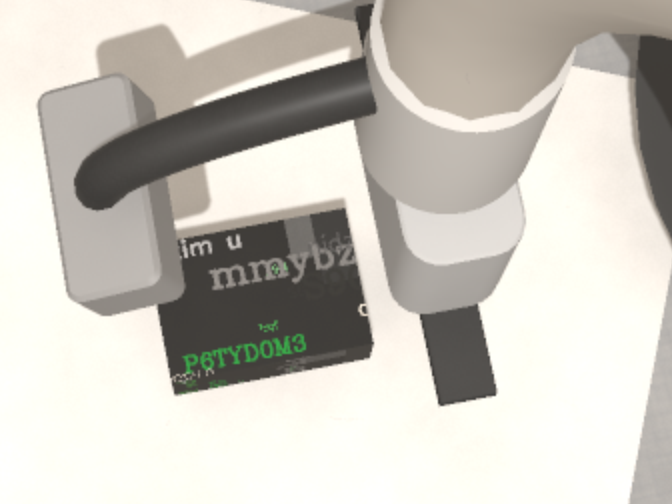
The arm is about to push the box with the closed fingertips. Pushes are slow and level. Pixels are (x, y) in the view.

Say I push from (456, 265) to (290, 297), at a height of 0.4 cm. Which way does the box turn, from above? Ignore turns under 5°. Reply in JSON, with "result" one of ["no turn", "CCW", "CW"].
{"result": "no turn"}

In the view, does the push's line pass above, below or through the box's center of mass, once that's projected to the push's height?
Through it

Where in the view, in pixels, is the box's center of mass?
(259, 302)
